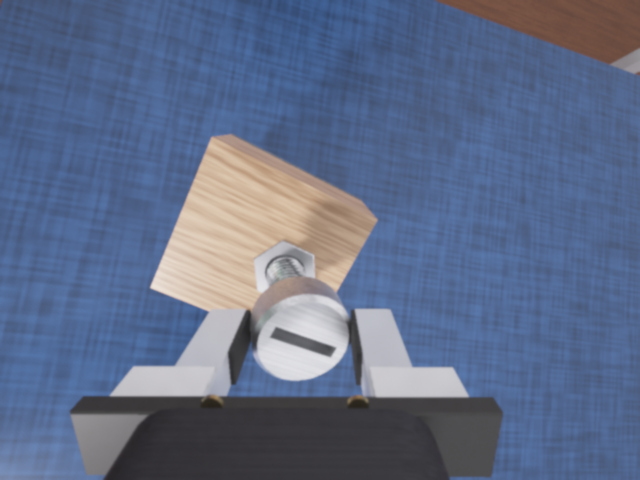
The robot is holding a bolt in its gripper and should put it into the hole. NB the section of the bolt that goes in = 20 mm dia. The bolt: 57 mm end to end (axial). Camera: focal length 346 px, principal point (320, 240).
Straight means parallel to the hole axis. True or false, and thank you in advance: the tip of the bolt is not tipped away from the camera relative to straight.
True
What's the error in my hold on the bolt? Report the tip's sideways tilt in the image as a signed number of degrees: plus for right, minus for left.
-9°
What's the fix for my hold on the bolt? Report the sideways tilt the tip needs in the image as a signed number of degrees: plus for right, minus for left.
9°
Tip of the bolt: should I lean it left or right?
Right.
